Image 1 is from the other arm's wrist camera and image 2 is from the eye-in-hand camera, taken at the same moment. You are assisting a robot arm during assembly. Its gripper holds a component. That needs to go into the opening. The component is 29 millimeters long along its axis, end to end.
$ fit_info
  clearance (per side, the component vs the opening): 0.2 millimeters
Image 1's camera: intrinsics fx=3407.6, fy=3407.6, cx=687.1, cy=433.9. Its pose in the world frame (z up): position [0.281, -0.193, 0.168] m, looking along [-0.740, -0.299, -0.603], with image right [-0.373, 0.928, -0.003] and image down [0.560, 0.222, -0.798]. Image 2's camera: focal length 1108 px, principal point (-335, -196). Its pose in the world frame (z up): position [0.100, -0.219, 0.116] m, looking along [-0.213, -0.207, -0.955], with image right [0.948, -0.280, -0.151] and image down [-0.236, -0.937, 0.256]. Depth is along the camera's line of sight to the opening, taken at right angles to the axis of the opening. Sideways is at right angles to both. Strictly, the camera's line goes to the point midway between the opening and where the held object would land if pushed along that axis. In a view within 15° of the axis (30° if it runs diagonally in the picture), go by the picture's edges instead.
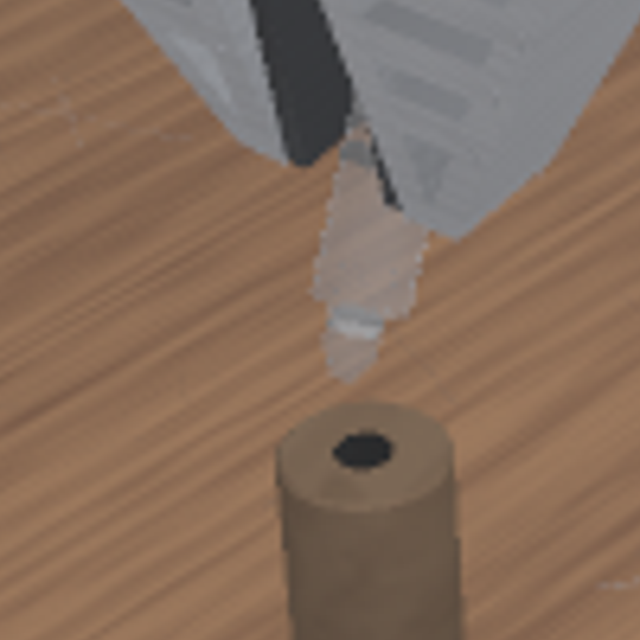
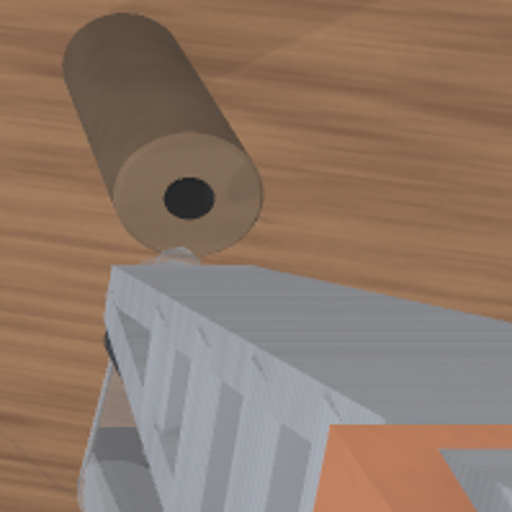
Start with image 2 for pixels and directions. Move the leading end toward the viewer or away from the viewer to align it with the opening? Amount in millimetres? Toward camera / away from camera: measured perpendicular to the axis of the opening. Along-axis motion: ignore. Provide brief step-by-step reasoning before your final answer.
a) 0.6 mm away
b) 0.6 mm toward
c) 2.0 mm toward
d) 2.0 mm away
Image 2: leading end at (183, 256), opening at (189, 198)
Image 1: leading end at (343, 377), opening at (364, 451)
Let g be the gap along the axis, d the offset away from image 2's camera, and s the offset to the right in image 2
s ≈ -2.6 mm
In image 2 it looks 4.0 mm out along the axis: 0.59 g + 0.8 d + 0.02 s = 4.0
In image 1 it looks -1.1 mm across the axis (right is positive): -0.95 d - 0.3 s = -1.1
Solving: g = 4.2 mm, d = 2.0 mm
Answer: c
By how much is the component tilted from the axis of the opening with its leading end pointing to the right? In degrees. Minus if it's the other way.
18
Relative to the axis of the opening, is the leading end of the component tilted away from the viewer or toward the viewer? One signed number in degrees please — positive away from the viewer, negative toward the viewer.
12
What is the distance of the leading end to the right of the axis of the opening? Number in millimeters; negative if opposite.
-2.6
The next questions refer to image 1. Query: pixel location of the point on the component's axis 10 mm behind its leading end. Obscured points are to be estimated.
(373, 244)
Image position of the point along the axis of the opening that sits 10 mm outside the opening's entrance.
(355, 333)
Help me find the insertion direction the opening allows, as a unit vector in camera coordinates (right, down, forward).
[0.00, 0.80, 0.60]
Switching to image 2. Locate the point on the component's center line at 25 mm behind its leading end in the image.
(143, 461)
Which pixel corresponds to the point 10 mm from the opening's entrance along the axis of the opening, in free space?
(226, 273)
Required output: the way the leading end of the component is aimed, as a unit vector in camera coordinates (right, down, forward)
[0.50, -0.20, 0.84]
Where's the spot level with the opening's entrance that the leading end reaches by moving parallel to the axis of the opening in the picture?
(169, 225)
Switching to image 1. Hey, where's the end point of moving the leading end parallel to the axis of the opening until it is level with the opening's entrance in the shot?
(347, 426)
